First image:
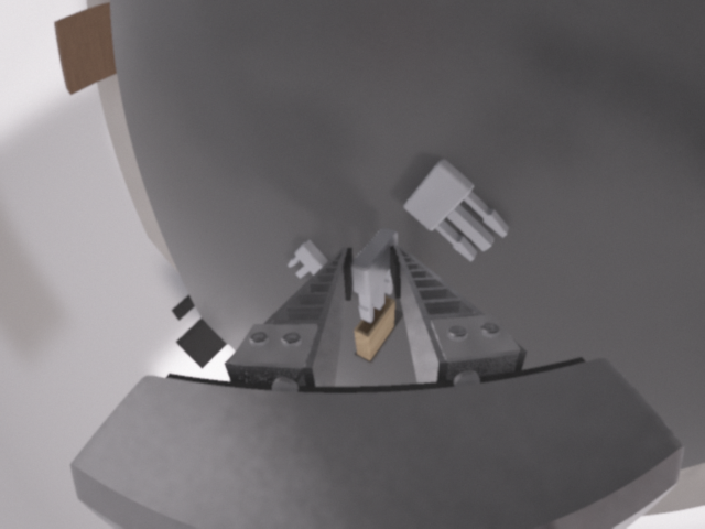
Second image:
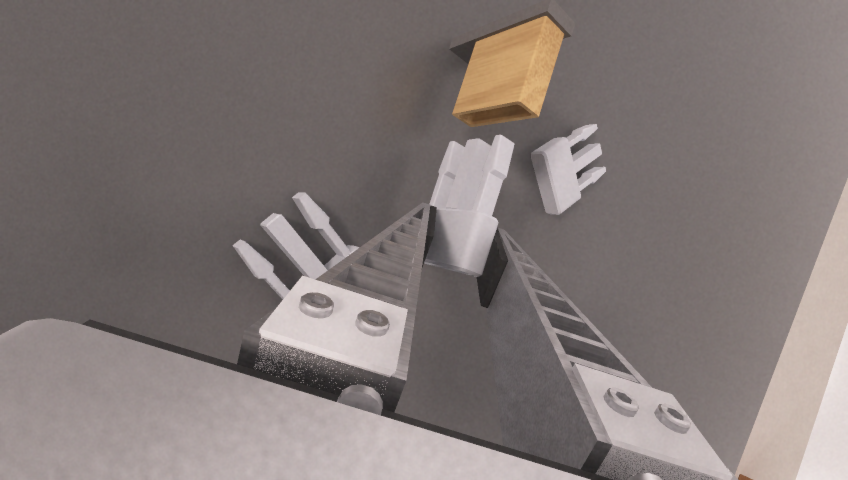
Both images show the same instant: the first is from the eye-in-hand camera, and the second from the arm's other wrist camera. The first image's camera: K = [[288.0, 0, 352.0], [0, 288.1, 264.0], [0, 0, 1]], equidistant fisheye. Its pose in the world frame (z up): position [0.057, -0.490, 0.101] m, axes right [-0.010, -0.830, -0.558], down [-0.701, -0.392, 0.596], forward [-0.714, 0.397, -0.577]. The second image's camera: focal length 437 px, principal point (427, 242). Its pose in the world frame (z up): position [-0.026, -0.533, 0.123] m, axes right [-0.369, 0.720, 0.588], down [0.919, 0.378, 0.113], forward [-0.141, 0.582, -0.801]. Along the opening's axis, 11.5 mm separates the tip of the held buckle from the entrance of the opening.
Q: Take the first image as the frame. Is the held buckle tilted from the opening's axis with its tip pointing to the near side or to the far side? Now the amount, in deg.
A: 0°
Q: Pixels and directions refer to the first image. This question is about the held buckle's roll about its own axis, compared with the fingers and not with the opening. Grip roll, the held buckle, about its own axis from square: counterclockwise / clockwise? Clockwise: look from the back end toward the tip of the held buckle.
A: clockwise
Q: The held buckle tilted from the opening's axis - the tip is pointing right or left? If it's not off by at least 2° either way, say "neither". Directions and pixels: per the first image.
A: neither
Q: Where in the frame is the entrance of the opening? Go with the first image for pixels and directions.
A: (375, 314)
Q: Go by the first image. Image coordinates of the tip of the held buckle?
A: (377, 304)
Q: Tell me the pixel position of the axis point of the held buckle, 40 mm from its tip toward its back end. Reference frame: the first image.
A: (375, 256)
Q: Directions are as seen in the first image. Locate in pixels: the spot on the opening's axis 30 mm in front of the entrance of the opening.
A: (374, 283)
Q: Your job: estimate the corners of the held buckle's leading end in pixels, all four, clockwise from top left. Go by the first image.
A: (382, 287), (392, 291), (370, 322), (360, 318)
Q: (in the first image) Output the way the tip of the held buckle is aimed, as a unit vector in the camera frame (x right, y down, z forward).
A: [0.08, 0.73, 0.68]
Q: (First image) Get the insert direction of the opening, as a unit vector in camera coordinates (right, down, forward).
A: [0.08, 0.73, 0.68]
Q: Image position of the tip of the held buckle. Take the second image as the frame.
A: (480, 142)
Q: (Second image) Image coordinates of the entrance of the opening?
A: (492, 115)
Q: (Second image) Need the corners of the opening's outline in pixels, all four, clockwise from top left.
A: (457, 115), (518, 104), (532, 115), (470, 124)
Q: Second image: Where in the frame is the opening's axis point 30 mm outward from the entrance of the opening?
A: (467, 192)
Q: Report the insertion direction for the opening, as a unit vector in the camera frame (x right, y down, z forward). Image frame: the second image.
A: [0.31, -0.95, 0.09]
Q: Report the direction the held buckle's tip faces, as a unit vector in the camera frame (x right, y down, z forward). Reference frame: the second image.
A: [0.31, -0.95, 0.09]
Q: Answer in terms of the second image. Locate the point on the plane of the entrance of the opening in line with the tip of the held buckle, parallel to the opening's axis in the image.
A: (489, 113)
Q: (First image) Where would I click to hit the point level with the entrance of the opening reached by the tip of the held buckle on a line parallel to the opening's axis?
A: (377, 315)
